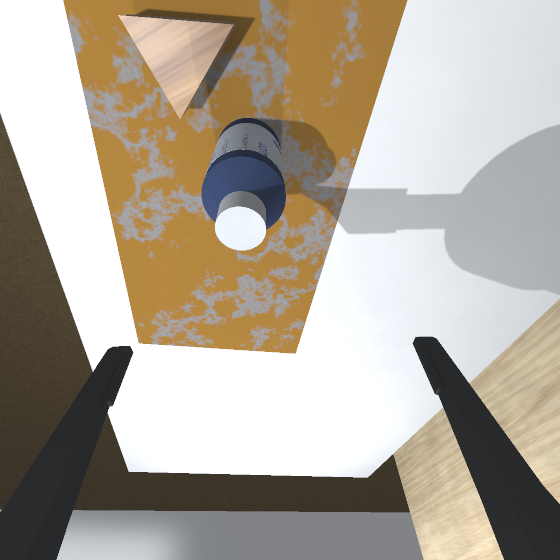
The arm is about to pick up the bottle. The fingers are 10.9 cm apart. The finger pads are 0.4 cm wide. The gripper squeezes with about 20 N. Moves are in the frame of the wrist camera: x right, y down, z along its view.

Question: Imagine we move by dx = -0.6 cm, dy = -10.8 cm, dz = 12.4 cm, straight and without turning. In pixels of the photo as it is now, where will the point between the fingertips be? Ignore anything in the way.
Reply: (269, 174)

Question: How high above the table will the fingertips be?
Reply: 3.1 cm

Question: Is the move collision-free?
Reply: Yes

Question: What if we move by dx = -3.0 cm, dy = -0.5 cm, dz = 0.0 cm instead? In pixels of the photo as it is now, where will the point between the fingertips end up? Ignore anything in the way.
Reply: (196, 330)

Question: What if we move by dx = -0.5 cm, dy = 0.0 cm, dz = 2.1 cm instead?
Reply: (263, 334)

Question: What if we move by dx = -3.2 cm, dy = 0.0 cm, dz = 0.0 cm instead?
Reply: (191, 344)

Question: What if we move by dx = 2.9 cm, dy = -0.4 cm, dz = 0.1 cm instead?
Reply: (349, 334)

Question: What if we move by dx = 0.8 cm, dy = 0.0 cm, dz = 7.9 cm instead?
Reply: (288, 318)

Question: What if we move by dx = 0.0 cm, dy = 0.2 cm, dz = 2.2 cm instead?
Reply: (275, 339)

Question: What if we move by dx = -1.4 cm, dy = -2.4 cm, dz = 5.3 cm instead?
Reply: (251, 282)

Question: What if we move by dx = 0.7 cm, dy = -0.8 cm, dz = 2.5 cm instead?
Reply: (291, 316)
